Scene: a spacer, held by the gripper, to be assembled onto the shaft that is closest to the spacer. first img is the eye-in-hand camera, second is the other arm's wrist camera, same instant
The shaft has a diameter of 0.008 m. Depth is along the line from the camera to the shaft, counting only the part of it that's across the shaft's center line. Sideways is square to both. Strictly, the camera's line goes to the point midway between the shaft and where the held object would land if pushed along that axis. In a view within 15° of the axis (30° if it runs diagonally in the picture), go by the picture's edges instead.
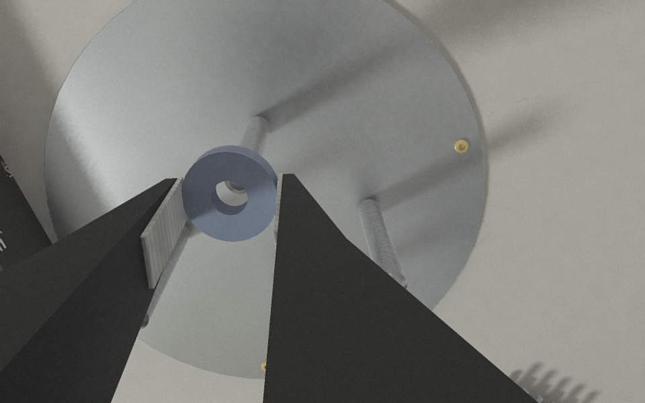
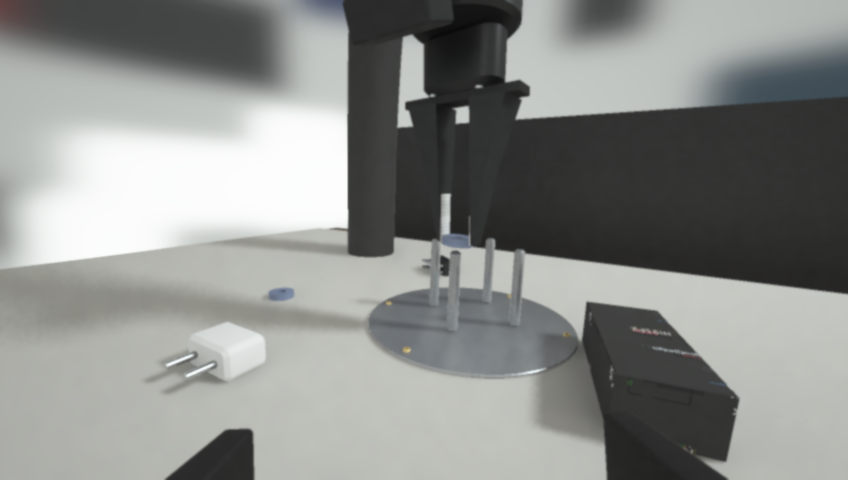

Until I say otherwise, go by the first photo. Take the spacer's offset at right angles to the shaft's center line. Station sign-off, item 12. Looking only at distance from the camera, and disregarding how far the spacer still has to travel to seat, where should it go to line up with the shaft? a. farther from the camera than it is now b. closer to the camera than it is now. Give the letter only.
b
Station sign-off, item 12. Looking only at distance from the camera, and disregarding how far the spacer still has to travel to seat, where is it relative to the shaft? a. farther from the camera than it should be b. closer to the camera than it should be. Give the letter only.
a
